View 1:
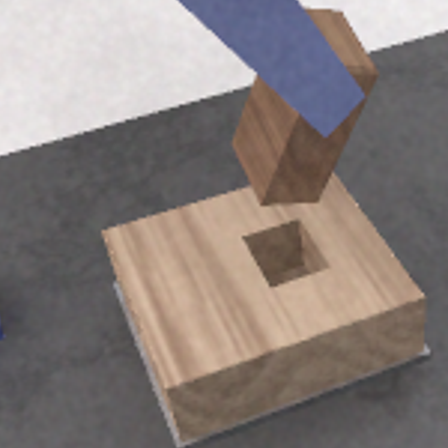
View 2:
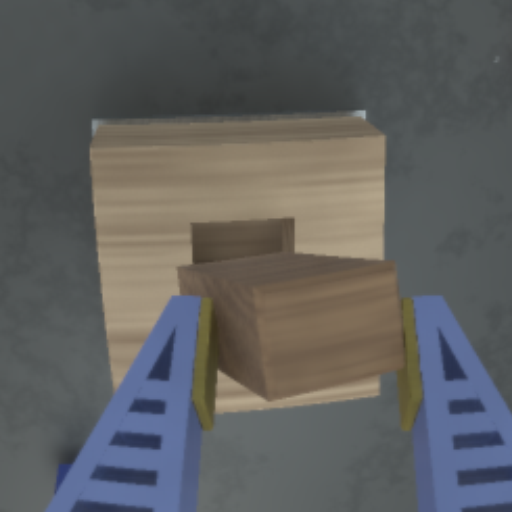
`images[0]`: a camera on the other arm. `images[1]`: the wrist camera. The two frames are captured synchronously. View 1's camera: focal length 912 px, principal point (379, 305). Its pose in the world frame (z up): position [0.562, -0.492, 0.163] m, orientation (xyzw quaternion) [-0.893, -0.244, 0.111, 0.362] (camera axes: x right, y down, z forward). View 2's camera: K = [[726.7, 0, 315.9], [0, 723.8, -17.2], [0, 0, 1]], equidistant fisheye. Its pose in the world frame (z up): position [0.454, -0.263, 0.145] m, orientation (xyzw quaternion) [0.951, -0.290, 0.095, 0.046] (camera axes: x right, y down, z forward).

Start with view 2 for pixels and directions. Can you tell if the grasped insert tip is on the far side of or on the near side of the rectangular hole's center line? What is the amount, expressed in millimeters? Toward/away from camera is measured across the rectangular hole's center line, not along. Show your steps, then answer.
View 2: leading end at (235, 299), rectangular hole at (243, 256)
View 1: leading end at (273, 175), rectangular hole at (285, 252)
Let g be the gap along the axis, d the offset away from view 2's camera, and s the offset to the right in view 2
s ≈ -4.5 mm
In view 2 it looks 8.7 mm out along the axis: 0.41 g + 0.91 d + 0.03 s = 8.7
In view 1 it looks 22.1 mm out along the axis: 0.75 g - 0.31 d - 0.59 s = 22.1
Solving: g = 25.2 mm, d = -1.7 mm
Answer: 1.7 mm to the near side
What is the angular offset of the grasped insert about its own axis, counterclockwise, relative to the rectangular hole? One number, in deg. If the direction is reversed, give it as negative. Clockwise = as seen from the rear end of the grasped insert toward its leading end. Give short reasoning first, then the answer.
Across its leading end, its midline runs from (230, 264) to (240, 334)
Matched to the rectangular hole, that would run from (231, 264) to (239, 334)
So it's rolled about 1° counterclockwise
Answer: 1
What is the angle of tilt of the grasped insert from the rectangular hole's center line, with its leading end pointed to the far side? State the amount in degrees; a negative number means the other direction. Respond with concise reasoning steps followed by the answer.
Leading end at (235, 299)
30 mm back along its center line: (289, 316)
If it were straight, that would be at (254, 373)
The difference has a component of 38.6 px to the near side
At about 4.71 px/mm, that's 38.6 / 4.71 = 8.2 mm
Its rear end leans asin(8.2 / 30) = 16° that way, so its leading end points to the far side
Answer: 16
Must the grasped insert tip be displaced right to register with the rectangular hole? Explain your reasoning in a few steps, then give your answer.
Leading end at (235, 299), rectangular hole at (243, 256)
Gap along the axis ≈ 25.4 mm
Pushed straight in, it lands at (224, 254)
Its miss has a component of 18.1 px left
Scale that way ≈ 4.06 px/mm
Offset = 18.1 / 4.06 = 4.5 mm
Answer: Yes
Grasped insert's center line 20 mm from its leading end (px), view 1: (294, 124)
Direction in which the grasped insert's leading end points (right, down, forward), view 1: [-0.37, 0.60, 0.71]
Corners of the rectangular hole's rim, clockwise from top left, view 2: (190, 222), (294, 217), (295, 286), (194, 293)
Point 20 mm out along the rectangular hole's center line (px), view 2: (254, 290)
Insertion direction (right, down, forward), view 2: [-0.21, -0.03, 0.98]
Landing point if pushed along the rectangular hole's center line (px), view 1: (282, 242)
